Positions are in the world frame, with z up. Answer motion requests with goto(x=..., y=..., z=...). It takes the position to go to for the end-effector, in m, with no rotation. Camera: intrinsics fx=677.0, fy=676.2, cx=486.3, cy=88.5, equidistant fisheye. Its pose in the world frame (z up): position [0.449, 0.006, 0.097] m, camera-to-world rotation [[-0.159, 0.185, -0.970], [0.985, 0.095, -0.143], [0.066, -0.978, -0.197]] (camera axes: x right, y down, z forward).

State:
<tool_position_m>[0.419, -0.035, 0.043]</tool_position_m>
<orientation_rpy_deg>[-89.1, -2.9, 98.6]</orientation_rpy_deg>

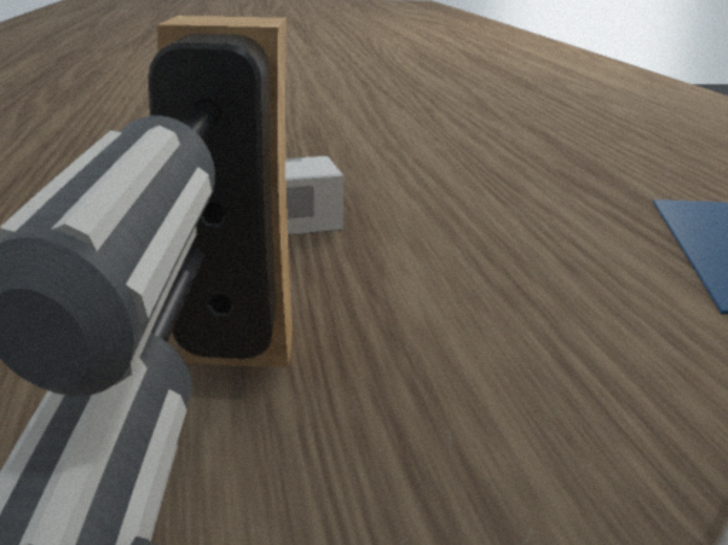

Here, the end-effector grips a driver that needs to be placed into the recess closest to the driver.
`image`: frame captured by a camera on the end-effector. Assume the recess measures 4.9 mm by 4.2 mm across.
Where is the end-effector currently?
[0.419, -0.035, 0.043]
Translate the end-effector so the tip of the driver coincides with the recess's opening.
goto(x=0.410, y=-0.036, z=0.047)
